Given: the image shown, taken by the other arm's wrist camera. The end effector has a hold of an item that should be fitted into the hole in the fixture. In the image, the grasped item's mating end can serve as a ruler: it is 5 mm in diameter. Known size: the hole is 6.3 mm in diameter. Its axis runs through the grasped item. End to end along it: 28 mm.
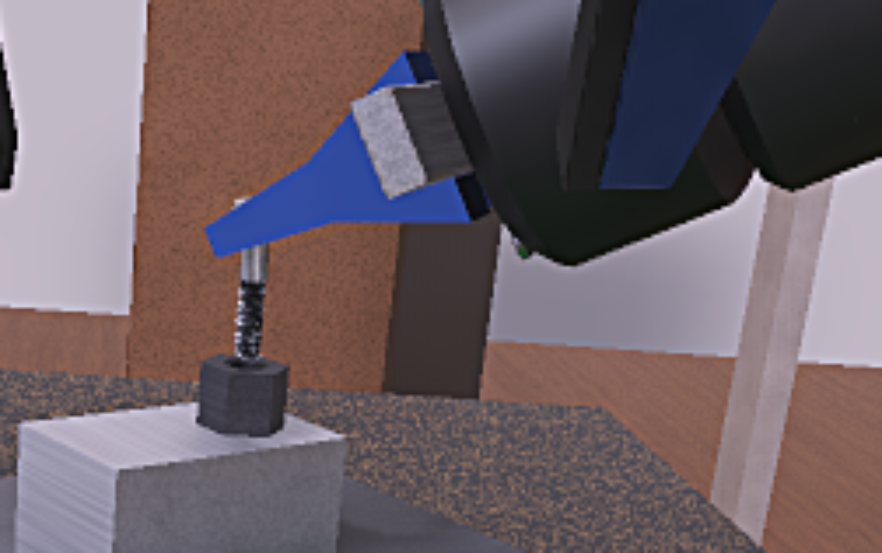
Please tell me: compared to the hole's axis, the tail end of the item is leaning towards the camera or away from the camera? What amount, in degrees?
Unclear from this view: probably between 26 degrees towards and 5 degrees away. A closer look or another angle would help.
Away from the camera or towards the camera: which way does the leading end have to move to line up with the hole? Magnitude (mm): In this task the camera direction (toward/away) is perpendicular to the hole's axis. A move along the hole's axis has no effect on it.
Hard to tell from this view: somewhere between 9.0 mm towards and 3.0 mm away. A closer look or another angle would help.
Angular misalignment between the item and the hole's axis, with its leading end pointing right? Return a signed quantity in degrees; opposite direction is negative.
0
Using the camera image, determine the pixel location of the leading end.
(247, 356)
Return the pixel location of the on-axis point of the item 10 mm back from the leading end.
(251, 301)
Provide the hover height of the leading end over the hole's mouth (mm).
1.4
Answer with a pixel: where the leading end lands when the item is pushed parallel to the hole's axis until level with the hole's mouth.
(246, 363)
